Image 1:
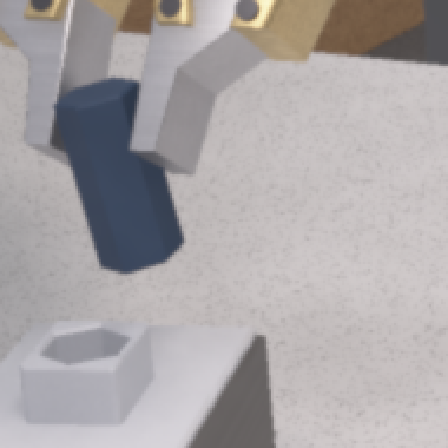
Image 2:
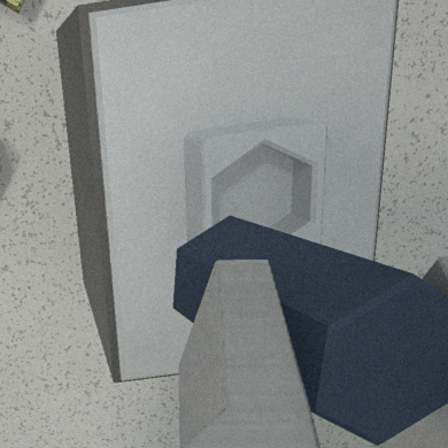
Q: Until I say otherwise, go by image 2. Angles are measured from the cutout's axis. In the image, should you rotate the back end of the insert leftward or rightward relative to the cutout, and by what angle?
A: Leftward, 9°
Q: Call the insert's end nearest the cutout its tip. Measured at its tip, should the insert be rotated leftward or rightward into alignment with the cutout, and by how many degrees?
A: Rightward, 9°
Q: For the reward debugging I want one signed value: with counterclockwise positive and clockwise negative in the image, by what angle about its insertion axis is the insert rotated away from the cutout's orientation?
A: -7°
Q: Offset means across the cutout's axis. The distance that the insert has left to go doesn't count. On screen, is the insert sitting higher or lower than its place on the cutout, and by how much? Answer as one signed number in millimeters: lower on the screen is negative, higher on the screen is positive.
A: -7.1 mm
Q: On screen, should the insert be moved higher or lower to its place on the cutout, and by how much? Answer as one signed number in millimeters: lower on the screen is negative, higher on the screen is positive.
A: +7.1 mm
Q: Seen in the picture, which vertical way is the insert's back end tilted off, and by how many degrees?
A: Up, 3°
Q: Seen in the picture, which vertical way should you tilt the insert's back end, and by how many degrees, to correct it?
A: Down, 3°
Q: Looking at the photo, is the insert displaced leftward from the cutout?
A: Yes
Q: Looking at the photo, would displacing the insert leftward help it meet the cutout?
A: No
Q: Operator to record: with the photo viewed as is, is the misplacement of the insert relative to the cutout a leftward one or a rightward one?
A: Leftward
